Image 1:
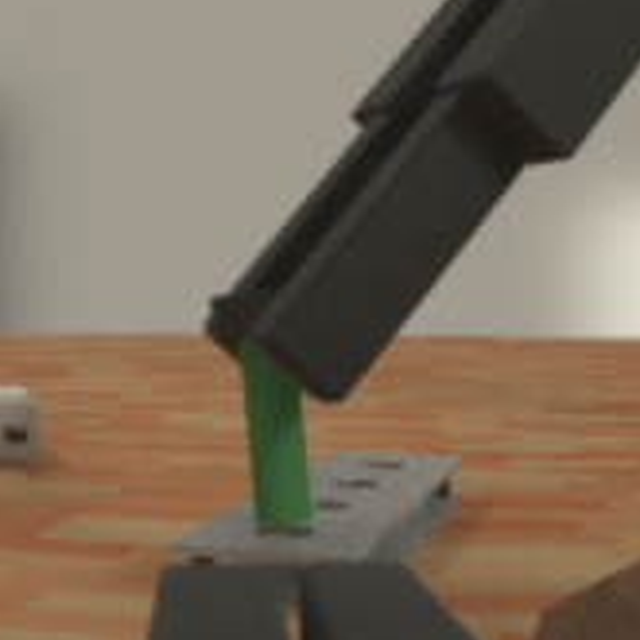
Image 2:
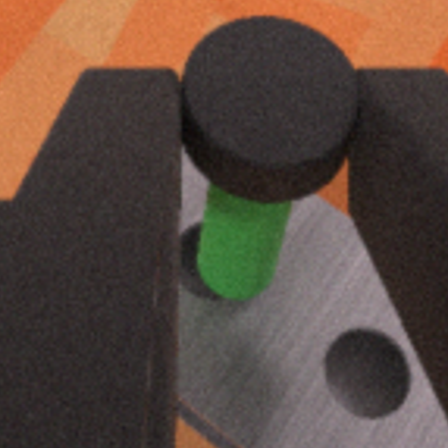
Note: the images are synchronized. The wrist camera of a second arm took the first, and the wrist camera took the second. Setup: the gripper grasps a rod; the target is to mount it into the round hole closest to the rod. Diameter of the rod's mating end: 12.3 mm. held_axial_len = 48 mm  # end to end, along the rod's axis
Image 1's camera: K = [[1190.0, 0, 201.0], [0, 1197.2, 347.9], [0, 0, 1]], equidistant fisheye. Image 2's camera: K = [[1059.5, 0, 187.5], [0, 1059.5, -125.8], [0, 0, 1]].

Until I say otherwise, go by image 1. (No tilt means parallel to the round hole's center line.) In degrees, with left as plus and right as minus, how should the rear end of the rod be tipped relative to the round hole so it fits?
-5°

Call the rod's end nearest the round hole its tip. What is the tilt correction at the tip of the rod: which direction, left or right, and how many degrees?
Left, 5°

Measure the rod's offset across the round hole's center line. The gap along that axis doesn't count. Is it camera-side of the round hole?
No.

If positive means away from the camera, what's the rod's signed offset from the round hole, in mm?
+3.9 mm

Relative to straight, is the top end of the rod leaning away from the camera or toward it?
It leans 2 degrees away from the camera.

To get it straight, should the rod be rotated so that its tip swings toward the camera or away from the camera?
Away from the camera

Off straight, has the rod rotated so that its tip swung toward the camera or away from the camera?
Toward the camera
